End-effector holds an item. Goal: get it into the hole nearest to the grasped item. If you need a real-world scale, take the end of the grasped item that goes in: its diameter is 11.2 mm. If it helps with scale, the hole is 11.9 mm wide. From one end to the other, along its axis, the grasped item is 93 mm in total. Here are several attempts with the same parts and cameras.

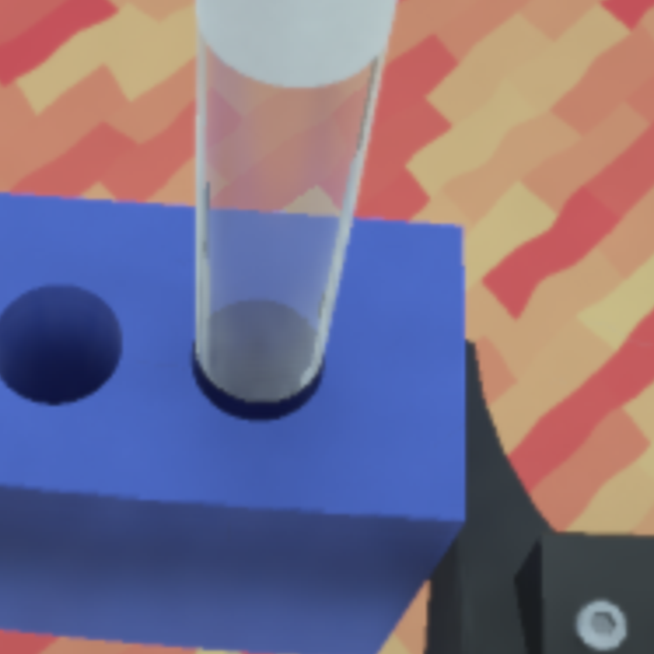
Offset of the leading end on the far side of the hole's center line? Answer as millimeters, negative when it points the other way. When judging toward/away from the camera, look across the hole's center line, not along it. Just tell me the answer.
0
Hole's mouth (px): (258, 359)
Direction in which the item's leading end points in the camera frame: [0.03, 0.49, 0.87]

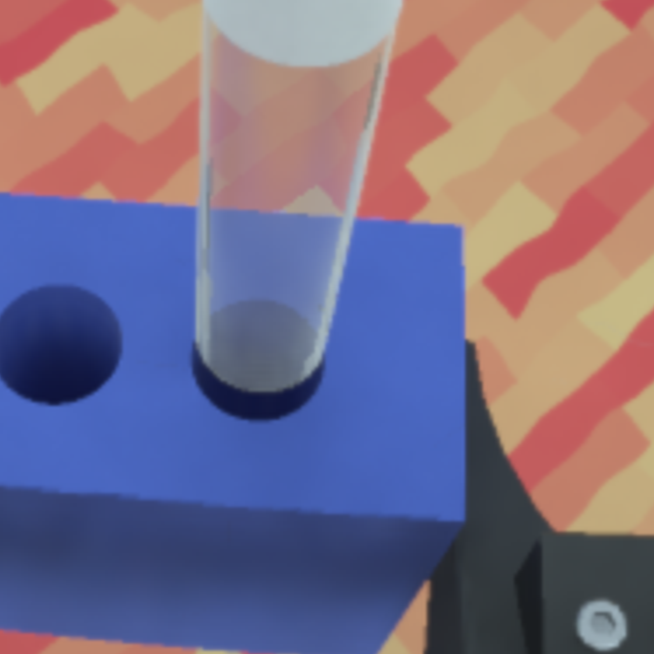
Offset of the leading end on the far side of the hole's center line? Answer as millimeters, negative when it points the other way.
0
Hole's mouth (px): (258, 359)
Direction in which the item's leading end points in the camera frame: [0.02, 0.49, 0.87]
